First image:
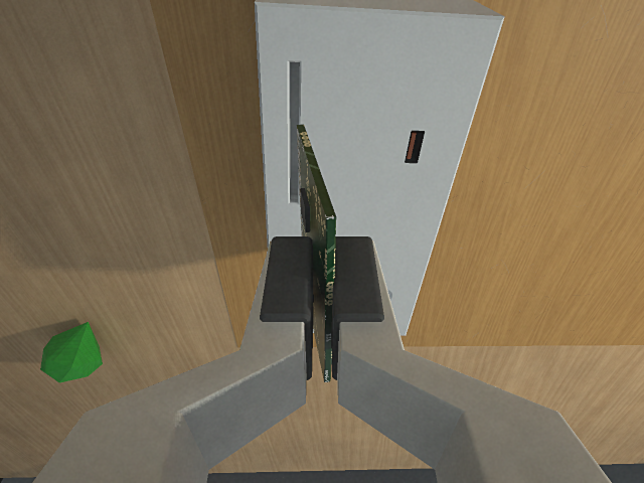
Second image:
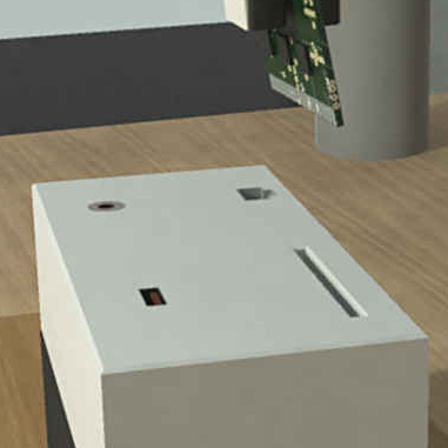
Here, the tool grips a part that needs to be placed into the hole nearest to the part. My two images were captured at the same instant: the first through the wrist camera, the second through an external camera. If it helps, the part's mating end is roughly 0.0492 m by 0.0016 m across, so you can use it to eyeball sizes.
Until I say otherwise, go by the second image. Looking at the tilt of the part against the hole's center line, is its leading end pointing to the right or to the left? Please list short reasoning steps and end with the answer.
Leading end at [305, 105]
20 mm back along its center line: [287, 20]
If it were straight, that would be at [304, 17]
The difference has a component of 16.6 px to the left
At about 4.5 px/mm, that's 16.6 / 4.5 = 3.7 mm
Its rear end leans asin(3.7 / 20) = 11° that way, so its leading end points to the right
Answer: right

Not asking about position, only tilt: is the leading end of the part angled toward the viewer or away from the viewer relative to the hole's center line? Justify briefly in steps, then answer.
Leading end at [305, 105]
20 mm back along its center line: [287, 20]
If it were straight, that would be at [304, 17]
The difference has a component of 0.5 px toward the viewer
At about 0.75 px/mm, that's 0.5 / 0.75 = 0.7 mm
Its rear end leans asin(0.7 / 20) = 2° that way, so its leading end points away from the viewer
Answer: away

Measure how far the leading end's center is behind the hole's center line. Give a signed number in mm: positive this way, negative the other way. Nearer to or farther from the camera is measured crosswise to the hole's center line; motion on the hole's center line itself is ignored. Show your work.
The second image: leading end at [305, 105], hole at [327, 279]
The first image: leading end at [303, 214], hole at [293, 141]
Let g be the gap along the axis, d the offset away from the second image's camera, and s the offset to the right in the second image
s ≈ -4.7 mm
In the second image it looks 39.3 mm out along the axis: 0.94 g + 0.33 d = 39.3
In the first image it looks 17.7 mm out along the axis: 0.43 g + 0.89 d - 0.14 s = 17.7
Solving: g = 42.3 mm, d = -1.3 mm
Answer: -1.3

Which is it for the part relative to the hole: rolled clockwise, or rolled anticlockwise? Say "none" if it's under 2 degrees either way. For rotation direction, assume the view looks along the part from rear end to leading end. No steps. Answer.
anticlockwise
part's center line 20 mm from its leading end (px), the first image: [316, 269]
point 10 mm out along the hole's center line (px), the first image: [292, 155]
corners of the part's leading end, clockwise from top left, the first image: [296, 126], [303, 126], [308, 278], [303, 279]
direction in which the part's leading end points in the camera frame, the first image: [-0.18, -0.65, 0.74]
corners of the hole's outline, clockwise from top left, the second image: [293, 247], [305, 246], [365, 315], [351, 316]
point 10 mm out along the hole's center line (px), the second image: [326, 238]
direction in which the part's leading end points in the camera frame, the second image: [0.19, 0.93, 0.32]
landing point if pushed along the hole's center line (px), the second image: [307, 281]
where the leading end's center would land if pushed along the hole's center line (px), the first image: [307, 142]

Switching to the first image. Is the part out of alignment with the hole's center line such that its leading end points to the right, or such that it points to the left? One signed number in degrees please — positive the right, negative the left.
-11

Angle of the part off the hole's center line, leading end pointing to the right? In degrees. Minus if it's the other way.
-11
